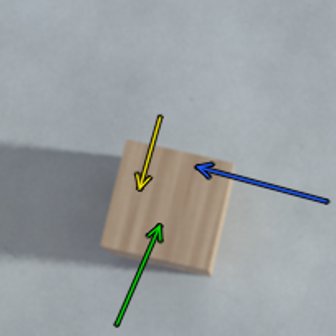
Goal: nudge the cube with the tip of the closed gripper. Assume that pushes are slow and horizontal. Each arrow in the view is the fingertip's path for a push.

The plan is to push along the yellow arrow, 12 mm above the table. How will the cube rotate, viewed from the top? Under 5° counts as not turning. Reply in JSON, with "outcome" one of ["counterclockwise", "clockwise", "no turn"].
{"outcome": "counterclockwise"}
